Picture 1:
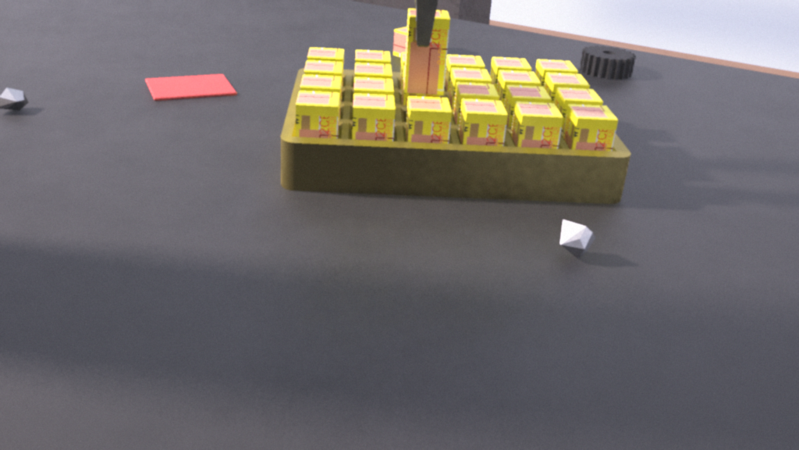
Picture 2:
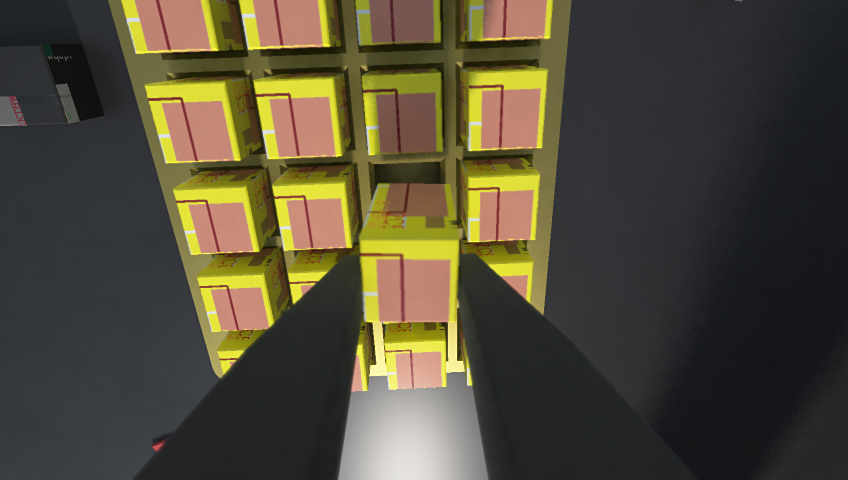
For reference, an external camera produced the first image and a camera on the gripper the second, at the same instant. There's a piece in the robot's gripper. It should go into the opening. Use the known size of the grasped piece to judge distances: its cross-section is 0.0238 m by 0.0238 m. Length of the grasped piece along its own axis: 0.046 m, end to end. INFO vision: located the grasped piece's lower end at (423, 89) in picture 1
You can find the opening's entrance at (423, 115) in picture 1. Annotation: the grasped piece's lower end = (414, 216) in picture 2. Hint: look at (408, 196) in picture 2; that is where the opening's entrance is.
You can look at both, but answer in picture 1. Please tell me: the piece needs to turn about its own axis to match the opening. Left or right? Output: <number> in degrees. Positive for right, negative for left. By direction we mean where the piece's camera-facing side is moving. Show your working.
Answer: Across its tip, its midline runs from (404, 87) to (441, 90)
Matched to the opening, that would run from (404, 88) to (441, 90)
So it's rolled about 2° left
Final answer: 2

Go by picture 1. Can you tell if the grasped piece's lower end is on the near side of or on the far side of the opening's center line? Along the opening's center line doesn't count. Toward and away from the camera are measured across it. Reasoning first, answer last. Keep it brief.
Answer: Picture 1: tip at (423, 89), opening at (423, 115)
Picture 2: tip at (414, 216), opening at (408, 196)
Let g be the gap along the axis, d the offset away from picture 1's camera, and s the offset to the right in picture 1
s ≈ -1.6 mm
In picture 1 it looks 16.0 mm out along the axis: 0.94 g + 0.33 d = 16.0
In picture 2 it looks 2.0 mm across the axis (right is positive): -1.0 d + 0.04 s = 2.0
Solving: g = 17.7 mm, d = -2.1 mm
Final answer: Near side

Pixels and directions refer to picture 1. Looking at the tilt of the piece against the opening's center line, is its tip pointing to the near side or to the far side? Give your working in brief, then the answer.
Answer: If it were straight, the piece would be seen about 72° from end-on
It's seen about 75° from end-on
Its back end leans 75 - 72 = 3° to the far side, so its tip points to the near side
Final answer: Near side

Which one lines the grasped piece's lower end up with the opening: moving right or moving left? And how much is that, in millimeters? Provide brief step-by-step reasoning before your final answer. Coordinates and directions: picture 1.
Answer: Tip at (423, 89), opening at (423, 115)
Gap along the axis ≈ 17.7 mm
Pushed straight in, it lands at (420, 116)
Its miss has a component of 2.5 px left
Scale that way ≈ 1.59 px/mm
Offset = 2.5 / 1.59 = 1.6 mm
Final answer: 1.6 mm right

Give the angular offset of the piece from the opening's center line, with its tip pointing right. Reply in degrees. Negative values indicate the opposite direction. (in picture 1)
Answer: 0

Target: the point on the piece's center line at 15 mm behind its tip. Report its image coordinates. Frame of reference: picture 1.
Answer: (424, 65)

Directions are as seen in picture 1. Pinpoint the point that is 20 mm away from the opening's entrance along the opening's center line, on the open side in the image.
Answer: (426, 84)

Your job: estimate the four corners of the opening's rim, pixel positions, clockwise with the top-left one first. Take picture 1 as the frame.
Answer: (403, 107), (441, 109), (444, 123), (404, 121)

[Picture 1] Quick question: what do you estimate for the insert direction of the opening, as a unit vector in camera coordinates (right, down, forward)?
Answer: [-0.06, 0.89, 0.46]

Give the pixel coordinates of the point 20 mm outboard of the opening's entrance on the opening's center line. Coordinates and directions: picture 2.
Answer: (408, 214)

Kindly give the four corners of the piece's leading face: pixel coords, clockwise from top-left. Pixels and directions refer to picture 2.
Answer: (379, 184), (448, 184), (446, 247), (382, 247)

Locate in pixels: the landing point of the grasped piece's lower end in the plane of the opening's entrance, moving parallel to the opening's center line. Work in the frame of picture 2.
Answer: (413, 200)

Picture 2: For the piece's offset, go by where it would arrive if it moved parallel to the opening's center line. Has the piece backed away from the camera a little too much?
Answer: Yes

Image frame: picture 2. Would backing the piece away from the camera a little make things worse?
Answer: Yes
